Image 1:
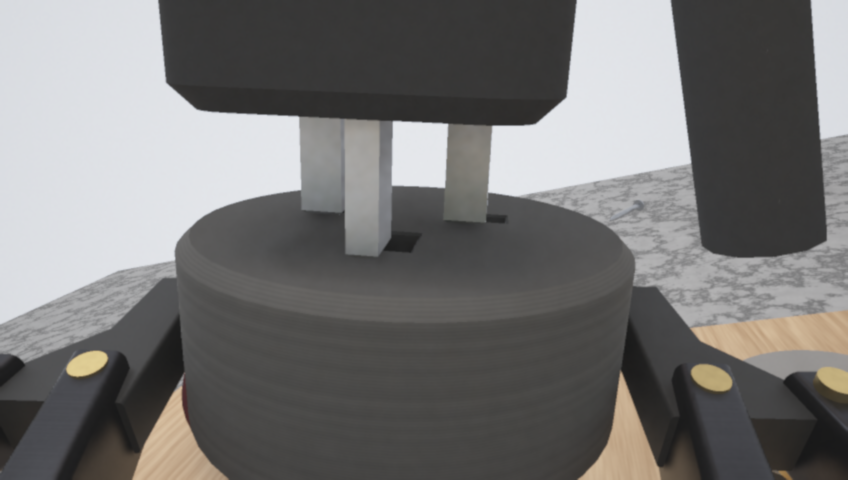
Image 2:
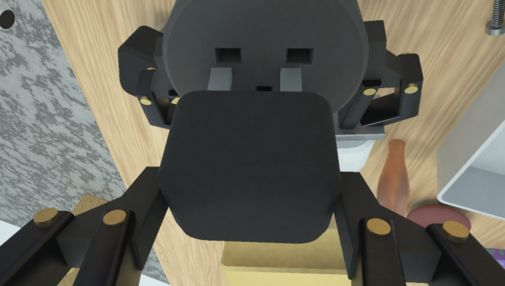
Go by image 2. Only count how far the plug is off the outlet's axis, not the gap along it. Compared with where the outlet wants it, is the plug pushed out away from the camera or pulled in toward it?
Pushed out

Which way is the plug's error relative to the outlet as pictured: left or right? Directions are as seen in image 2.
Left

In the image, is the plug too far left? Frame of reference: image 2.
Yes
